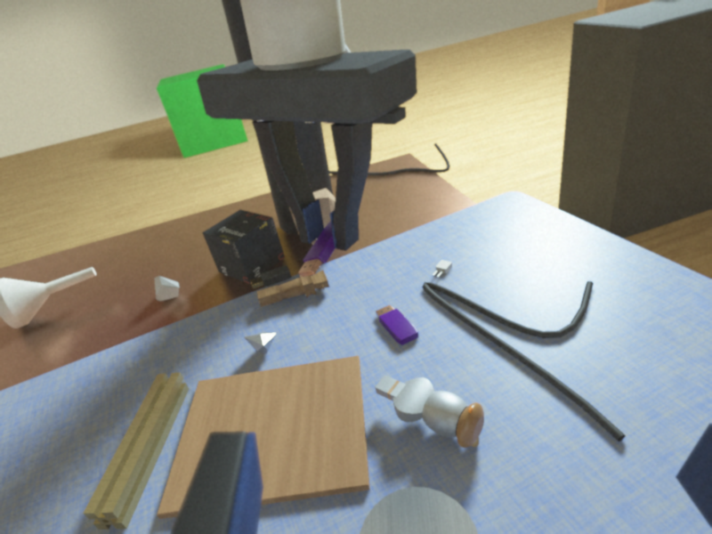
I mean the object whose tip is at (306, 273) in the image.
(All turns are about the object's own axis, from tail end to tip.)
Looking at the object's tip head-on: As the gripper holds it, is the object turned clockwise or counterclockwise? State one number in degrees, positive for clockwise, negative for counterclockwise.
-27.4
